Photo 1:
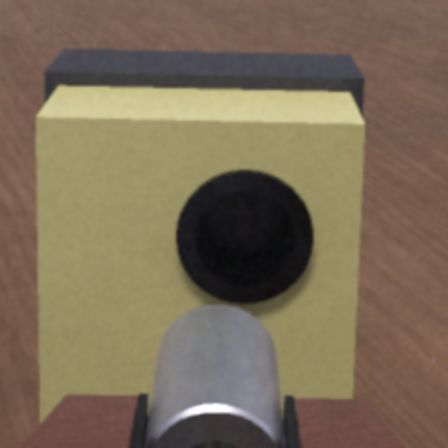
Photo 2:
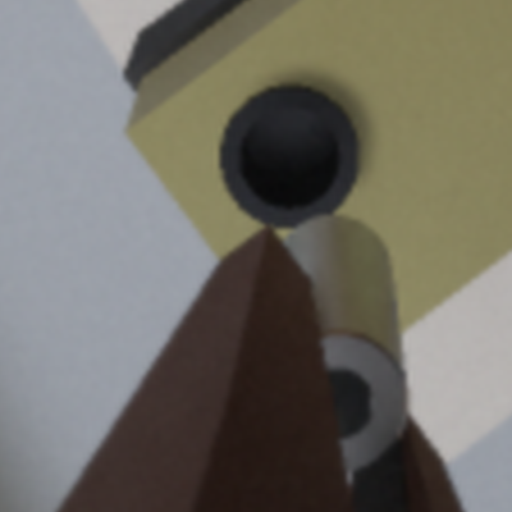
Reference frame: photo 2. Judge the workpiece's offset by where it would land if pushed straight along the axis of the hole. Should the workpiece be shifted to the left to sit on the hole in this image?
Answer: Yes
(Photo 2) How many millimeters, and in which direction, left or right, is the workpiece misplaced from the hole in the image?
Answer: 4.4 mm, right
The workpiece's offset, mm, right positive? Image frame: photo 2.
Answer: 4.4 mm
